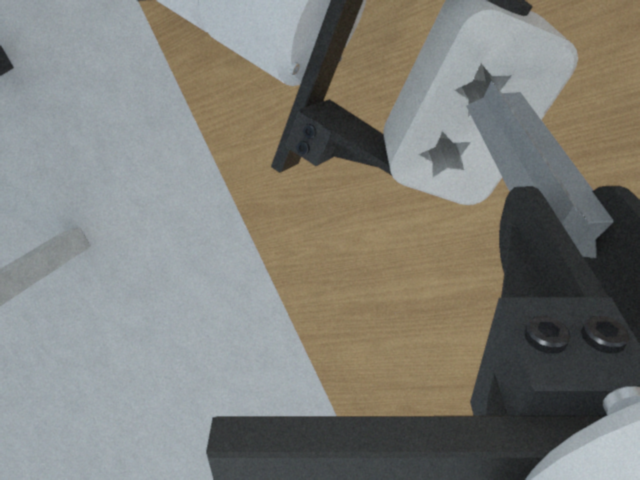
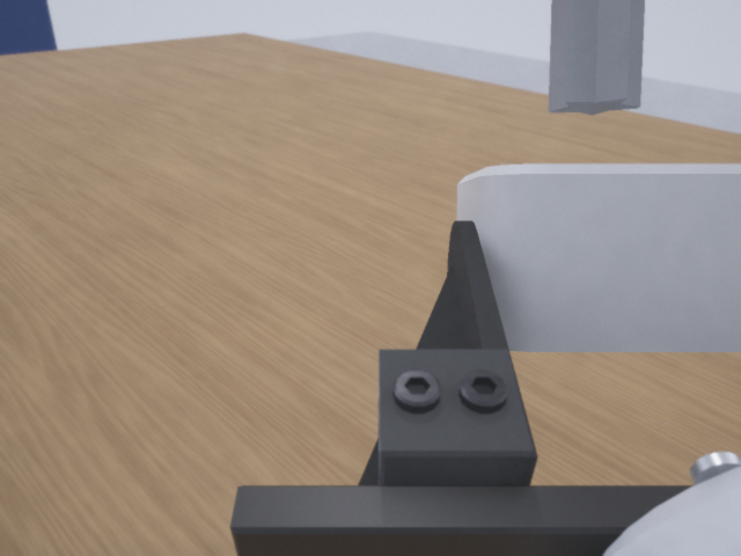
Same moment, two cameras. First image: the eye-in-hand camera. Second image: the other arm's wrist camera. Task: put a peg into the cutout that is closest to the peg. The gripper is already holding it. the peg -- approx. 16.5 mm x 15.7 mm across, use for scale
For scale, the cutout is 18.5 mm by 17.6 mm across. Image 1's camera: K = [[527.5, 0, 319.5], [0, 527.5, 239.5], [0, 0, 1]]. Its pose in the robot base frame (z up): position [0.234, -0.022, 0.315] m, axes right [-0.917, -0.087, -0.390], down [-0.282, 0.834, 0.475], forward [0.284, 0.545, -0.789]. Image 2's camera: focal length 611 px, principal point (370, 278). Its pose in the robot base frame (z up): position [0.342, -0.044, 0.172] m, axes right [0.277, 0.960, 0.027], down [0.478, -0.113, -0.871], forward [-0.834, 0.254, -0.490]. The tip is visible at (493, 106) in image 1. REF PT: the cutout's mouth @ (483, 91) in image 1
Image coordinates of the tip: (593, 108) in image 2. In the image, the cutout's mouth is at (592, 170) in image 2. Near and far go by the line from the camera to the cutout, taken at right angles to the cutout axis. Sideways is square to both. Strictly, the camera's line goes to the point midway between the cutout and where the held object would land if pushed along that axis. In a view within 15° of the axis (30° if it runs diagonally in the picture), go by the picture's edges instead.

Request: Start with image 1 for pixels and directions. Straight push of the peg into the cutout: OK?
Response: Yes. It's lined up and straight, so push it straight in.
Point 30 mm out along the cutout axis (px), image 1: (509, 133)
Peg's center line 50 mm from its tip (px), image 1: (547, 195)
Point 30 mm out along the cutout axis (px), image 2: (598, 4)
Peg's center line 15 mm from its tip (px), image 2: (596, 25)
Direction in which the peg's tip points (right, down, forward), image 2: [0.00, 1.00, 0.10]
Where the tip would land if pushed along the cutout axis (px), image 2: (591, 170)
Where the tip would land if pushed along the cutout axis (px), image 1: (484, 91)
